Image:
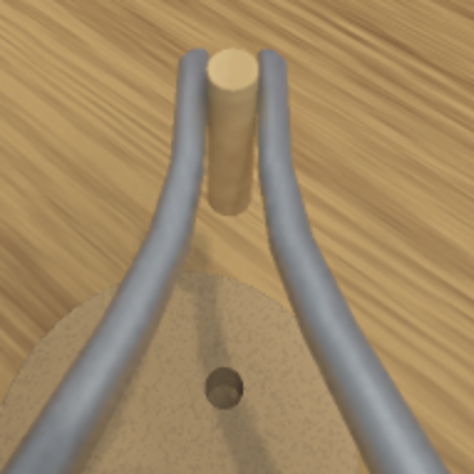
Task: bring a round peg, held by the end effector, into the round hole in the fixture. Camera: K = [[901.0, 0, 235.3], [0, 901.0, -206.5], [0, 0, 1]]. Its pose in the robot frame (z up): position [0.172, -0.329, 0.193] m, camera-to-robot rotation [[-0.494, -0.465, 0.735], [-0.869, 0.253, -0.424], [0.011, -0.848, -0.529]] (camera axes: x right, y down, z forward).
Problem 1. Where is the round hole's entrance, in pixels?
[224, 388]

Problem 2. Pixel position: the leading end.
[229, 195]

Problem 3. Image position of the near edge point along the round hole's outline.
[223, 409]

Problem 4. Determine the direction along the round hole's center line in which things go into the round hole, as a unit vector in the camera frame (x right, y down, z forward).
[-0.01, 0.85, 0.53]

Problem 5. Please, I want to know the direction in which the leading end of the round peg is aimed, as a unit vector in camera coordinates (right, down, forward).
[-0.02, 0.83, 0.56]

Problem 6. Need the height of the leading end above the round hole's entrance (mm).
50.8

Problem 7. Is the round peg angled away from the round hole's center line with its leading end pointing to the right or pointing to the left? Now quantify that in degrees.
1 deg left

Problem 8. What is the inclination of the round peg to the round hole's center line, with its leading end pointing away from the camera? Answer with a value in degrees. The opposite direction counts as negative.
2

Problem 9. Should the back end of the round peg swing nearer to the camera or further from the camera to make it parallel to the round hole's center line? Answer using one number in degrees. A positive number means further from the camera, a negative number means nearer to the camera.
2

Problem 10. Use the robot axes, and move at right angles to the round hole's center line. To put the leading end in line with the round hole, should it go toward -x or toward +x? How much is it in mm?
2.9 mm -x

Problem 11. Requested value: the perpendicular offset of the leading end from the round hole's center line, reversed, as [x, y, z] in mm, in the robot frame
[-2.9, 2.3, 0.0]

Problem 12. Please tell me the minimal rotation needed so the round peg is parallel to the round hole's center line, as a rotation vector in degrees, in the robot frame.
[0, 2, 0]

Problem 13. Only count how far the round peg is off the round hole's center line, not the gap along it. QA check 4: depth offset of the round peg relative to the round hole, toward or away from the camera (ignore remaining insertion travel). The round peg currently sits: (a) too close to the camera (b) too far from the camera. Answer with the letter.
b

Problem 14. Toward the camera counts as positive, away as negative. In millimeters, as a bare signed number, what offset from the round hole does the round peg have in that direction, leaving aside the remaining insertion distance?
-3.7
